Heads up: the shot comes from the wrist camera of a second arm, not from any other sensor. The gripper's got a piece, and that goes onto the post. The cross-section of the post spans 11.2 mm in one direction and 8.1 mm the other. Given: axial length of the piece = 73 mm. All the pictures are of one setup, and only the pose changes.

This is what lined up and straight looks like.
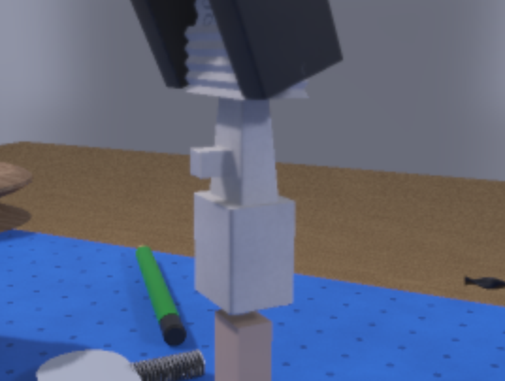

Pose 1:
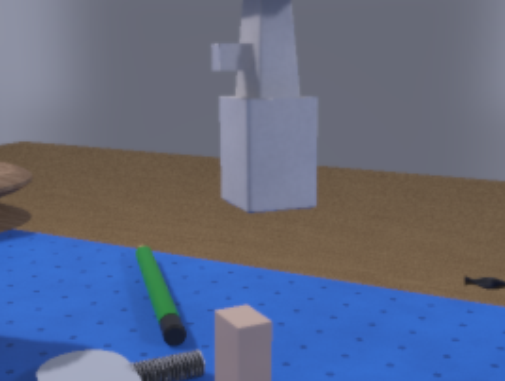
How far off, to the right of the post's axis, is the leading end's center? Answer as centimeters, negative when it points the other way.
+0.50
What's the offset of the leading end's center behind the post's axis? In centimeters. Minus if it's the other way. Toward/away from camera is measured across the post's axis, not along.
+0.26
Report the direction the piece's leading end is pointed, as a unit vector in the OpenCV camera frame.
[0.01, 0.97, 0.24]

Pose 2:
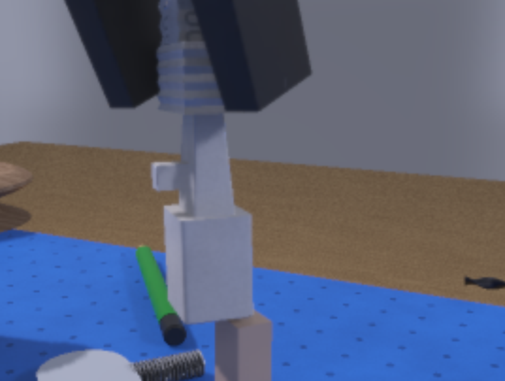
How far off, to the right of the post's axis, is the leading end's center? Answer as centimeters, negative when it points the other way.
-0.73
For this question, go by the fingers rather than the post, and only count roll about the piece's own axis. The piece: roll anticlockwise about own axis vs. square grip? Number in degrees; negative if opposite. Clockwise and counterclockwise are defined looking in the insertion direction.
-30
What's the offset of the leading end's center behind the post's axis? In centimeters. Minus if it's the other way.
+0.23
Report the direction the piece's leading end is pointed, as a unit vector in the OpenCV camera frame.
[0.02, 0.97, 0.24]

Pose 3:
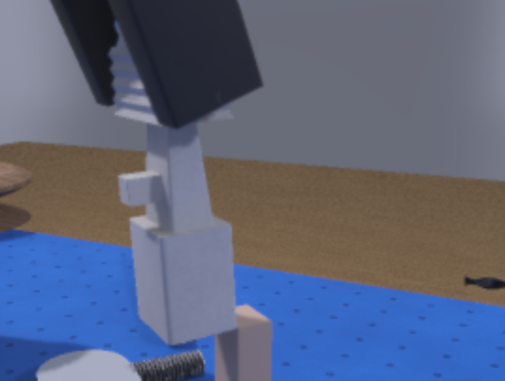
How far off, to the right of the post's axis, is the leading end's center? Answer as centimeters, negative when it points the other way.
-1.18
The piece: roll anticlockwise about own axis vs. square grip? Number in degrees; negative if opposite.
0
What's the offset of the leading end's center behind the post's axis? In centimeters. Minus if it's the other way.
-0.58
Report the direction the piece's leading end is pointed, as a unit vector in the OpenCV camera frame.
[0.05, 0.96, 0.29]

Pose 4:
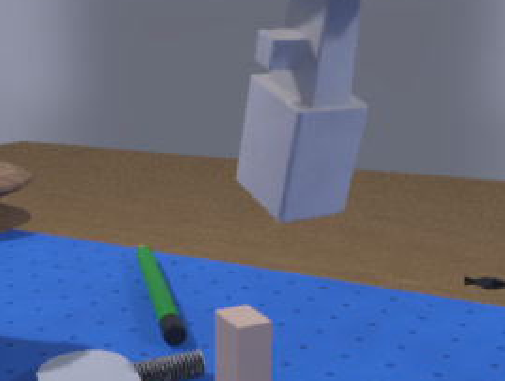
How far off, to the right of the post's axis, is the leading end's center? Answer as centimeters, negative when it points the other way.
+0.92
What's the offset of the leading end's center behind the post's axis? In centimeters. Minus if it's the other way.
-0.50
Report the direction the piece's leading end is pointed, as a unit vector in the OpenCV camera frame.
[-0.13, 0.83, 0.54]

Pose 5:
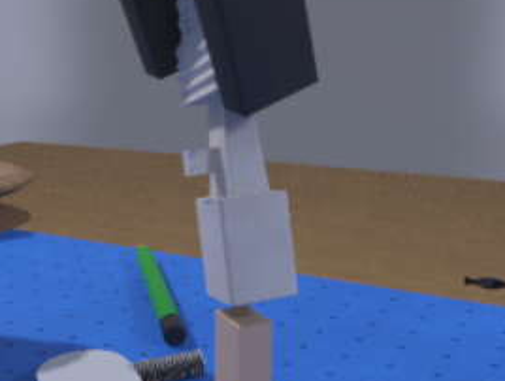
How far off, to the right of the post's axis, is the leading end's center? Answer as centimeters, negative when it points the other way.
+0.17
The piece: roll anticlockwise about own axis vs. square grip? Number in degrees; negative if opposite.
-11
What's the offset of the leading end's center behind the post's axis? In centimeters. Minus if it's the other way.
+0.08
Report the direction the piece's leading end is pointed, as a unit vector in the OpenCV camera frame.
[0.12, 0.99, 0.11]

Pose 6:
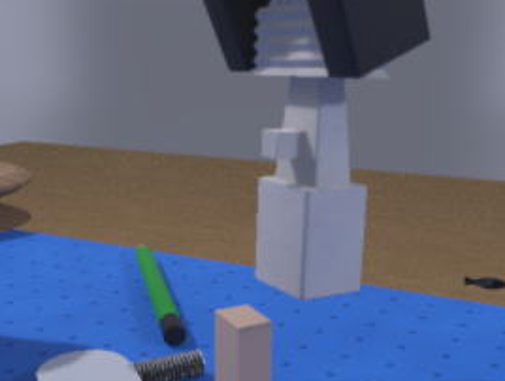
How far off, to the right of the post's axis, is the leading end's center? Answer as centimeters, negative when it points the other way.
+1.34
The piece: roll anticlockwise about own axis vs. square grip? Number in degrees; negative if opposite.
0
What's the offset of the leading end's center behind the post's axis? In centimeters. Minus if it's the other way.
-0.15
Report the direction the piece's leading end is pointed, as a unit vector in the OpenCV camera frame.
[-0.03, 0.97, 0.24]

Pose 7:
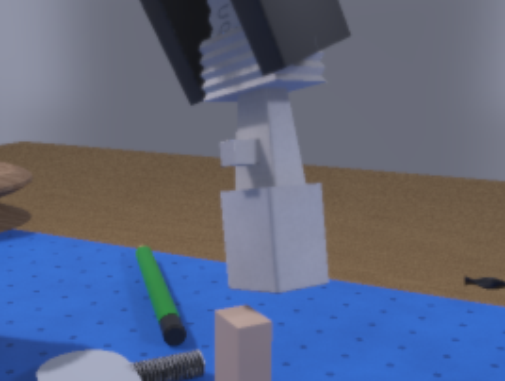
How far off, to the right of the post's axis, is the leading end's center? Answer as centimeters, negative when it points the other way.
+0.76
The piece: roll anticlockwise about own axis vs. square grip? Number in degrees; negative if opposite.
+9
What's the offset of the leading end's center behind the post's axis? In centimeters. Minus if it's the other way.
+0.47
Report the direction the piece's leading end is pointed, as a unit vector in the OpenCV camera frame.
[0.08, 0.99, 0.07]
